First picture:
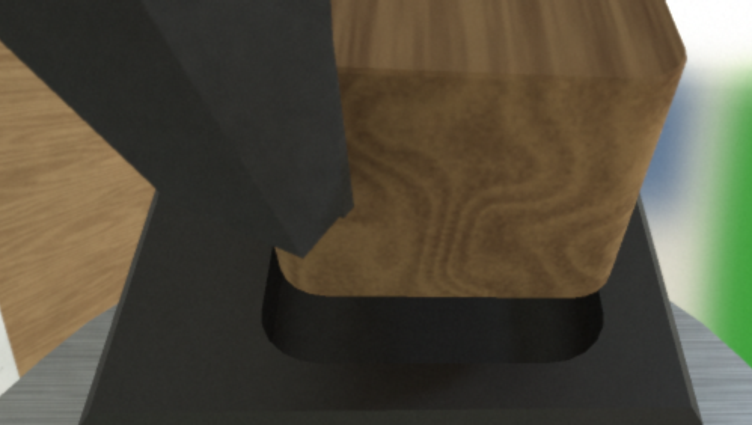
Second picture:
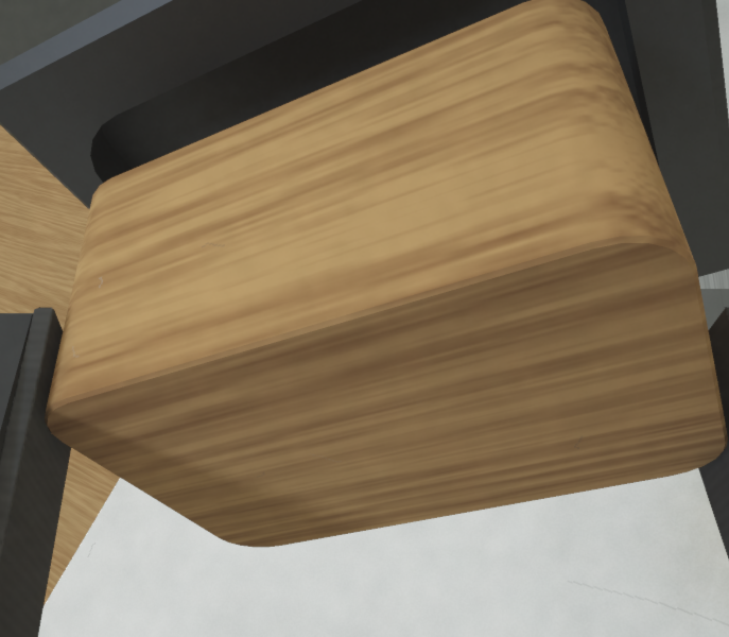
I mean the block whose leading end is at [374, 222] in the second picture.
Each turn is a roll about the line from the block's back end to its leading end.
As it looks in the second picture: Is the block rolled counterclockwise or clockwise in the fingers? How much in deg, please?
28° counterclockwise
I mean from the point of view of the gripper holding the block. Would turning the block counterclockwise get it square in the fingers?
no
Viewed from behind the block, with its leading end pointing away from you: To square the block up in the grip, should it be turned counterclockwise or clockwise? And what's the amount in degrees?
28° clockwise
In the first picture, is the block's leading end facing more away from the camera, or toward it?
away
